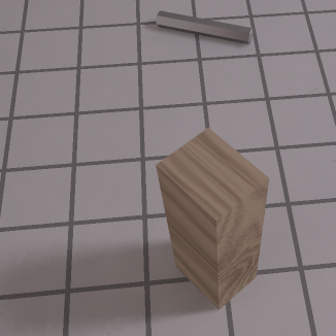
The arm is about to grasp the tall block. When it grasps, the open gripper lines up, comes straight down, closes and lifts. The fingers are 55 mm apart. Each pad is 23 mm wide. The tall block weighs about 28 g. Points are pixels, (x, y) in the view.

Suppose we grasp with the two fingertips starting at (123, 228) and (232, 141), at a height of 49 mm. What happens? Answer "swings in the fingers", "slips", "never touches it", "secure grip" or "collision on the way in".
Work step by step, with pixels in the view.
Way in: clear.
The fingers overlap it by 26 mm from their tips.
Width at the pads: 22 mm
Once gripped, the pads press on it head-on.
Weight: about 28 g
Center of mass: (214, 230), 12 mm horizontally from the middle of where it's gripped
The pads can hold that.
Answer: secure grip
